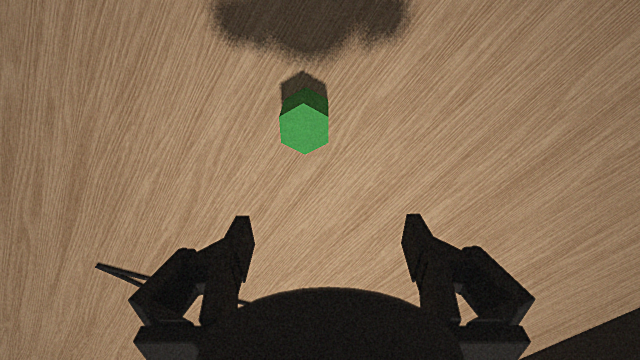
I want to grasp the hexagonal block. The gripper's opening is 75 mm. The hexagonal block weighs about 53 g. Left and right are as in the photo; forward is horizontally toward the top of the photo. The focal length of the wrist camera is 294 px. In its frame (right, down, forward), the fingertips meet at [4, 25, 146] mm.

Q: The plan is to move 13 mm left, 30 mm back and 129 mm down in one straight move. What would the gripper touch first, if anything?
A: Nothing

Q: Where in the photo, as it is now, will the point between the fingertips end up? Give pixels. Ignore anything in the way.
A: [311, 152]

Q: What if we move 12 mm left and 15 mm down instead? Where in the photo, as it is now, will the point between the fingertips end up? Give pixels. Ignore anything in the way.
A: [305, 210]

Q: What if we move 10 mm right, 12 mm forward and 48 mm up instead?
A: [358, 304]

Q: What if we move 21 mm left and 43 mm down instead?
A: [292, 180]
